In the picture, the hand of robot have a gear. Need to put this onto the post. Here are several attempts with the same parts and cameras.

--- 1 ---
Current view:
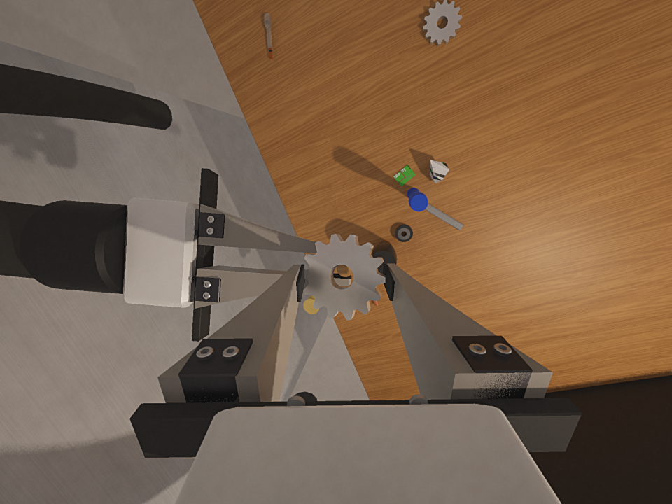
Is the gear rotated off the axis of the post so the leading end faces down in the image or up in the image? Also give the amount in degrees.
0.1° down
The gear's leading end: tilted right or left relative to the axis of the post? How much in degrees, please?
9.1° right
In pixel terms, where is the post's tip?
[345, 267]
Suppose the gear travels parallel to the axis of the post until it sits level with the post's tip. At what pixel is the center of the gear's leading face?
[345, 274]
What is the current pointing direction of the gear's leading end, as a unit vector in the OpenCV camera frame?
[0.25, -0.04, 0.97]

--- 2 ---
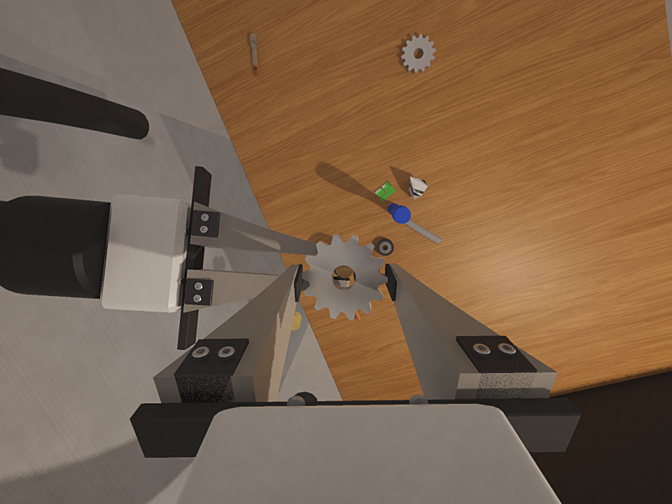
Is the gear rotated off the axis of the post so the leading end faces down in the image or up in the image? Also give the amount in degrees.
6.9° up
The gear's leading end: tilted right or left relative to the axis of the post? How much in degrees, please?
7.5° right
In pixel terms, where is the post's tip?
[344, 268]
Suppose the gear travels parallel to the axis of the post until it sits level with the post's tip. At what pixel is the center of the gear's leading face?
[344, 275]
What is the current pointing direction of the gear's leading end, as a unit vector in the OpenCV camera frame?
[0.12, -0.09, 0.99]

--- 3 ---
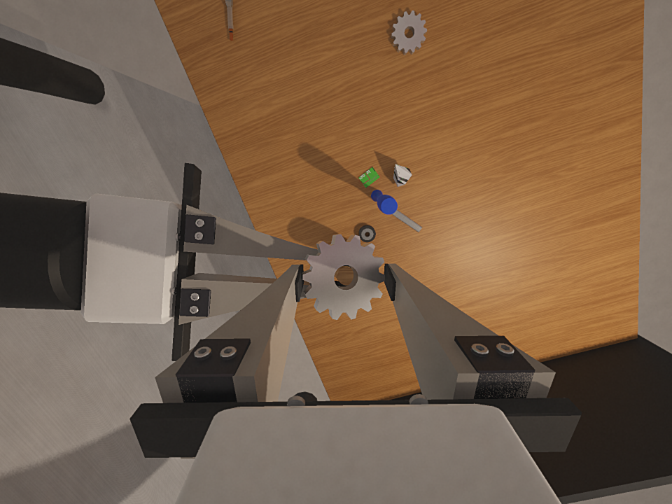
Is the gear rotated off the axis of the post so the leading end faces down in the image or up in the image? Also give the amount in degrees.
1.1° up
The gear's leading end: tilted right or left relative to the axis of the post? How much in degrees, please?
7.3° left
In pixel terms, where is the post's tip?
[346, 276]
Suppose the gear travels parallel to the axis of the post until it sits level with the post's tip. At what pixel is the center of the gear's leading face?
[341, 274]
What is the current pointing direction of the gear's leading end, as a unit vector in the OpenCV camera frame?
[-0.24, -0.08, 0.97]

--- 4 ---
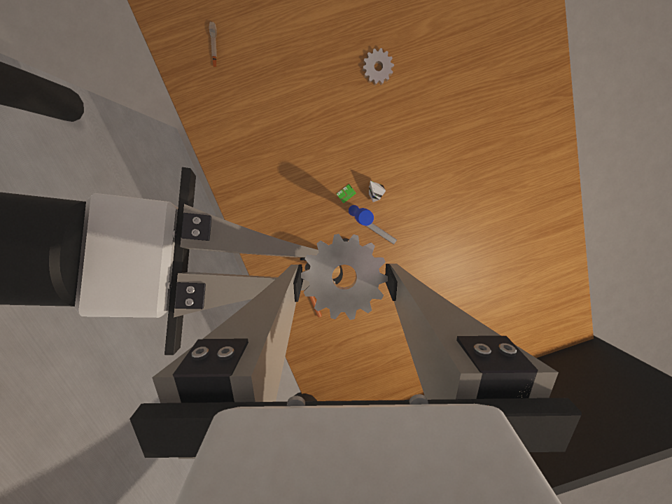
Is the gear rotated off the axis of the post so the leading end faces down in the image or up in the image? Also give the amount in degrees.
3.8° up
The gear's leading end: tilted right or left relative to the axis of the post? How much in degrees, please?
10.9° right
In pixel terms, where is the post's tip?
[332, 270]
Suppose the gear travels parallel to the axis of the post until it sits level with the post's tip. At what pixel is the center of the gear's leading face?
[337, 274]
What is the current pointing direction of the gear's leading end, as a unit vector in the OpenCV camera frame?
[-0.01, -0.04, 1.00]

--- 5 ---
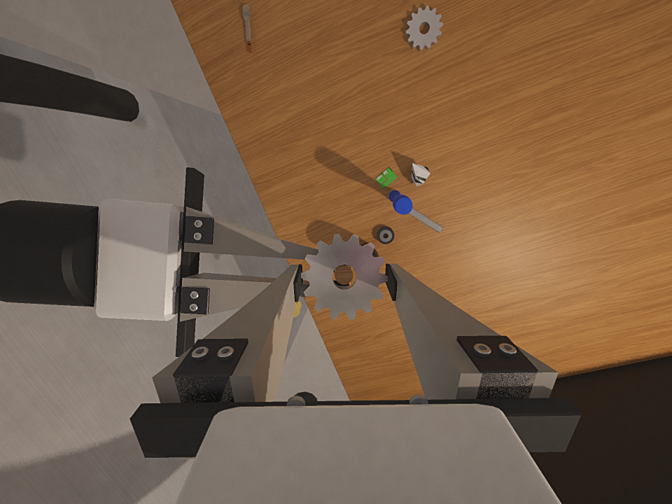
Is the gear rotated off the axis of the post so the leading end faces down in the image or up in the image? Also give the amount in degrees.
0.0°
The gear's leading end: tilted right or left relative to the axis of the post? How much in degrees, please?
0.0°
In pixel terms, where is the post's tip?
[343, 275]
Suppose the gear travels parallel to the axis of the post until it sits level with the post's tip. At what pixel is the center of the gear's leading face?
[343, 275]
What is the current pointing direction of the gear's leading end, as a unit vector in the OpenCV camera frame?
[-0.01, -0.04, 1.00]

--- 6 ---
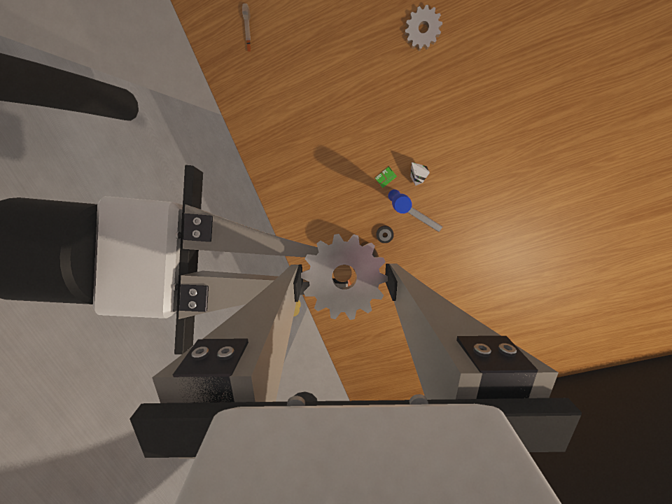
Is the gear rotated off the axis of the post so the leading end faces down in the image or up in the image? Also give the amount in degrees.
0.0°
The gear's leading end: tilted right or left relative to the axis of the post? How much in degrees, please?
0.0°
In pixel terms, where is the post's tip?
[342, 272]
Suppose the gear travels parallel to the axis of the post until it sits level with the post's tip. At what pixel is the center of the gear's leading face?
[343, 275]
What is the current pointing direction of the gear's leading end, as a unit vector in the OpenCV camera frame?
[-0.01, -0.04, 1.00]

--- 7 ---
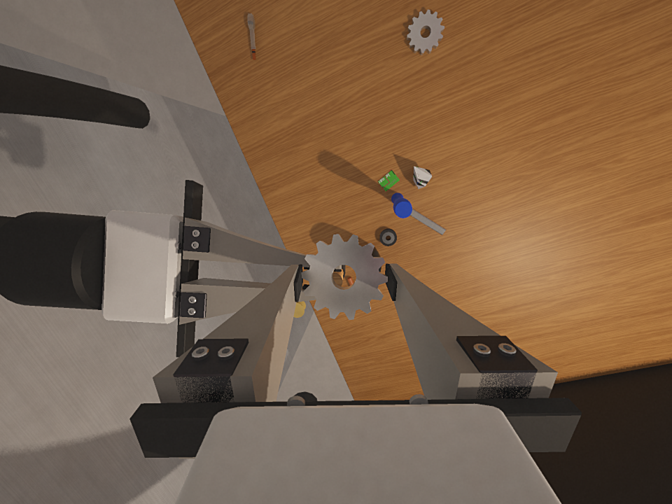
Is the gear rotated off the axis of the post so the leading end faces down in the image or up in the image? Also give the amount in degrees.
0.3° up
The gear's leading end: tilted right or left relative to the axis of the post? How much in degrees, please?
3.1° right
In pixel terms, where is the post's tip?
[333, 281]
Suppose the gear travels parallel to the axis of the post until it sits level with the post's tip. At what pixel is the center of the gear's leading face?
[344, 273]
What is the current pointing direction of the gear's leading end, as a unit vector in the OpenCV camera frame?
[0.08, -0.05, 1.00]
